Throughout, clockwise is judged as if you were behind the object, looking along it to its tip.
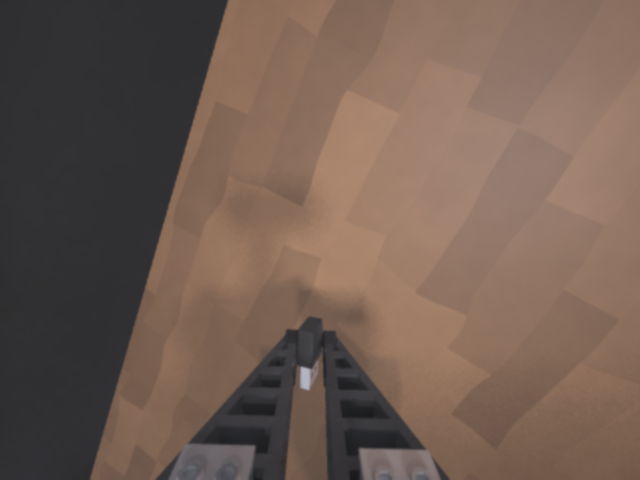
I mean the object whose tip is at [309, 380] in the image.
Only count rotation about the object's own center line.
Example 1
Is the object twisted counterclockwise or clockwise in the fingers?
clockwise
